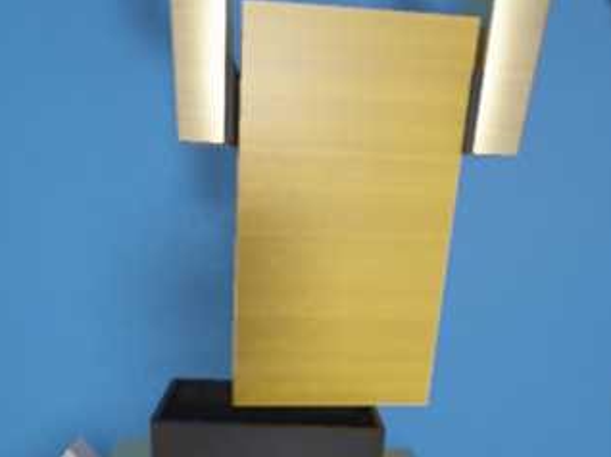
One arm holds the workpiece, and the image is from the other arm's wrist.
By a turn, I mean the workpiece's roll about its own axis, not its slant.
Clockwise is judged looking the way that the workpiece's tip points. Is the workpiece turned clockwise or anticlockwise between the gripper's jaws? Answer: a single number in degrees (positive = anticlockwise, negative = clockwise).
6

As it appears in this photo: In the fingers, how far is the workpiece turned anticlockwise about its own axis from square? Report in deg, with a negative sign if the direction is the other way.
6

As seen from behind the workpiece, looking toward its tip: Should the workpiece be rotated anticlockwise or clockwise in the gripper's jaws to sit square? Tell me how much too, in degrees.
clockwise, 6°

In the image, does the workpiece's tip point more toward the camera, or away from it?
away
